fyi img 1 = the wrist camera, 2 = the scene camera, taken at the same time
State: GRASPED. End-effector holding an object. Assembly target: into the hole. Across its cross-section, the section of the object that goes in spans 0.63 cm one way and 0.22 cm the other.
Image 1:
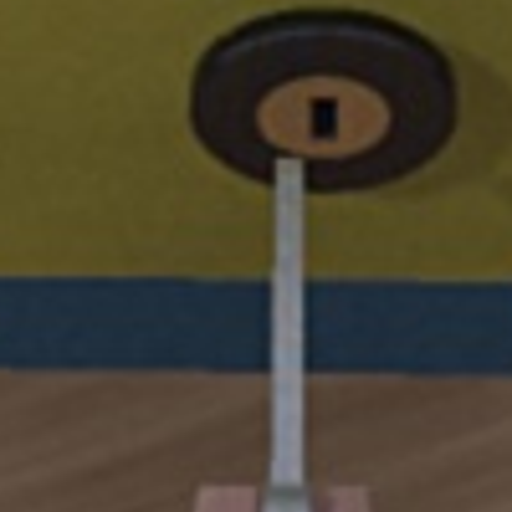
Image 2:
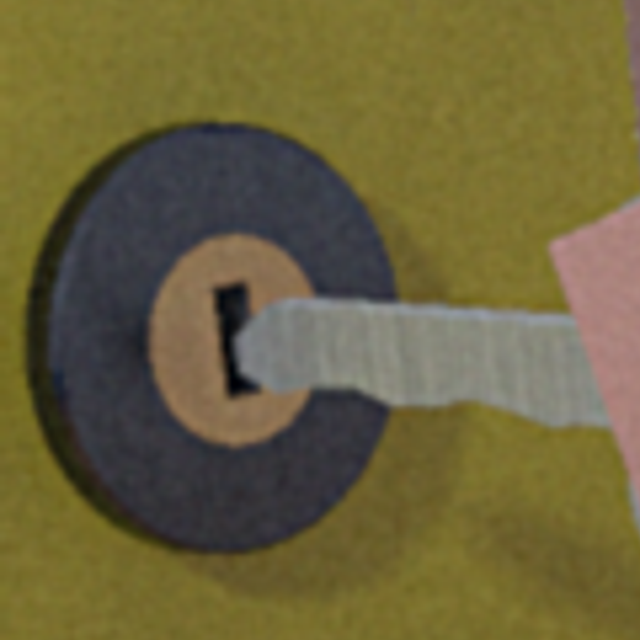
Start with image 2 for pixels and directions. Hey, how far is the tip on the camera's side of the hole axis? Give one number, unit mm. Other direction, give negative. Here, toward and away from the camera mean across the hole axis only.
3.1
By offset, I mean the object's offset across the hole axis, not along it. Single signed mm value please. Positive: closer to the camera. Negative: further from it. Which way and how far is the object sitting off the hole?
3.1
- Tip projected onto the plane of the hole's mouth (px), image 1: x=289, y=116
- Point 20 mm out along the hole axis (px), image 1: x=326, y=319
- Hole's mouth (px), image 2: x=236, y=340
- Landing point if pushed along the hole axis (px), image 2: x=192, y=347
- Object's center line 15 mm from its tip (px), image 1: x=288, y=321
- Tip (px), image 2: x=253, y=352
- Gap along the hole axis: 5.2 mm
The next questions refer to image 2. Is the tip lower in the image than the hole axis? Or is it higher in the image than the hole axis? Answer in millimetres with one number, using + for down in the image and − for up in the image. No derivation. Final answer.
0.6
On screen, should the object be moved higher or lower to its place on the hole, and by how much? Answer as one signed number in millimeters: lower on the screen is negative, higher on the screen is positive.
+0.6 mm
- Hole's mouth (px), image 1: x=323, y=117
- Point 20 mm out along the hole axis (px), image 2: x=473, y=357
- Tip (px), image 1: x=289, y=165
